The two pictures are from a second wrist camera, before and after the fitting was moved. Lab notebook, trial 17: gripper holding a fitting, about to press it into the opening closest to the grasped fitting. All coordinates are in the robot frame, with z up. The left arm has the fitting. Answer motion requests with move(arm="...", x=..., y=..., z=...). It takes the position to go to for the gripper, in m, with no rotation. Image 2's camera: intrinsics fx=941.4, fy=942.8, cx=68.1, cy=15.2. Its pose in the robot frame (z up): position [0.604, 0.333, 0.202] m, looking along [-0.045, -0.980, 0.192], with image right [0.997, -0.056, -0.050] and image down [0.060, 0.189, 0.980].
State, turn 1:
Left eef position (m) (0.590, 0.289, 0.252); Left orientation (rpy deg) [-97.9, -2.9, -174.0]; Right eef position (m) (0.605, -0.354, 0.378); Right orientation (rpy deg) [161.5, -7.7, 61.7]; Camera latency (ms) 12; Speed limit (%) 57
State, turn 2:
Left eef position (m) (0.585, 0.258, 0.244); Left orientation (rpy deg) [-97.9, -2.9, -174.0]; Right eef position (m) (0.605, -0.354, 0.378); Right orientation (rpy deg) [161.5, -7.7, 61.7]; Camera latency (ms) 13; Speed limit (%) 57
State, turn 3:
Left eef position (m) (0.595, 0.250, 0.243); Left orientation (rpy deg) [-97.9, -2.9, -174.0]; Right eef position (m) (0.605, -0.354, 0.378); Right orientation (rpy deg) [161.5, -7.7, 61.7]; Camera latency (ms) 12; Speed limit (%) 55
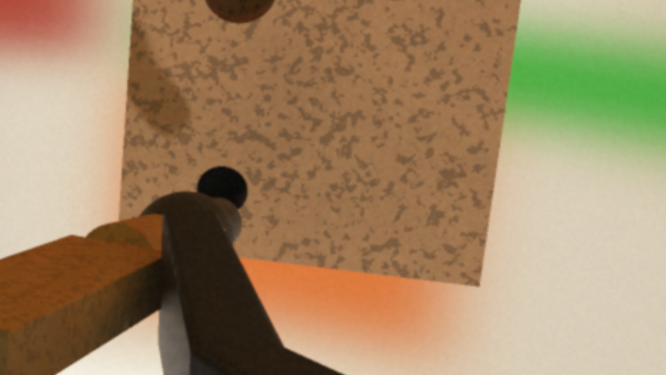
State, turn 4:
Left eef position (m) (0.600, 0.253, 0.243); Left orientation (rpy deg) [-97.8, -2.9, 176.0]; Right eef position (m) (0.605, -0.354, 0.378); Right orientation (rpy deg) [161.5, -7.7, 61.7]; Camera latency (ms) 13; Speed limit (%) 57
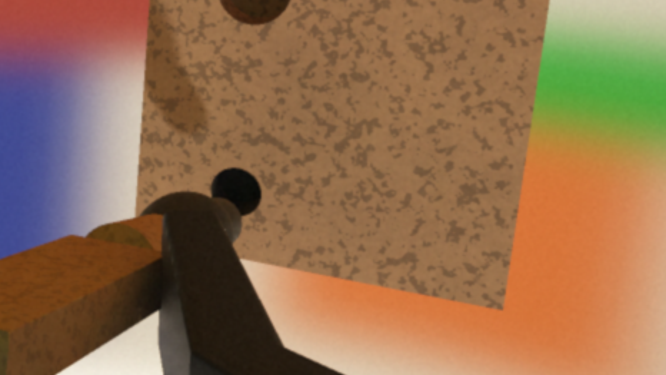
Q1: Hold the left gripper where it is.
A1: move(arm="left", x=0.600, y=0.253, z=0.243)
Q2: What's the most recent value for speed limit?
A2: 57%
